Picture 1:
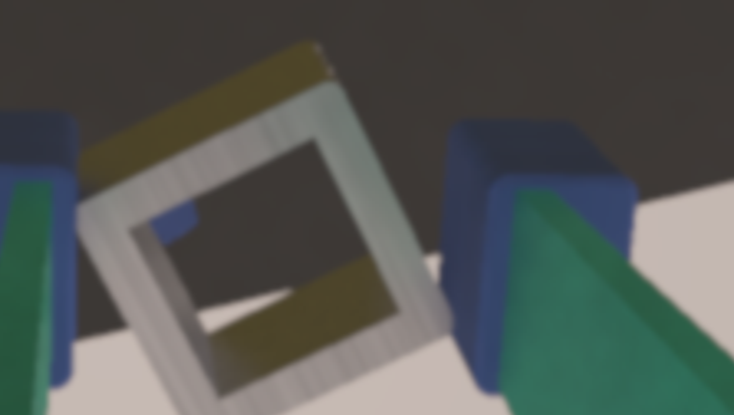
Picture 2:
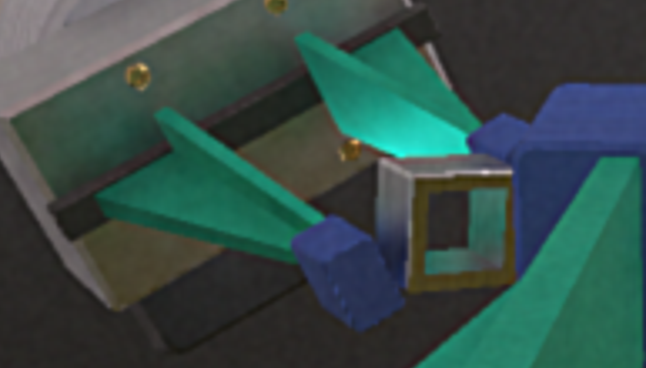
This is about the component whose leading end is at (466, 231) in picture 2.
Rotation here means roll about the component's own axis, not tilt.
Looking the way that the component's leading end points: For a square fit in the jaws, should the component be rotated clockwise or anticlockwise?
Clockwise

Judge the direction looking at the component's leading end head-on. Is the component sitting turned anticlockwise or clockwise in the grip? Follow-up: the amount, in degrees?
Clockwise, 28.4 degrees

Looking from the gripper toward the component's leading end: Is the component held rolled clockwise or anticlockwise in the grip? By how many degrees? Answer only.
Anticlockwise, 28.4 degrees
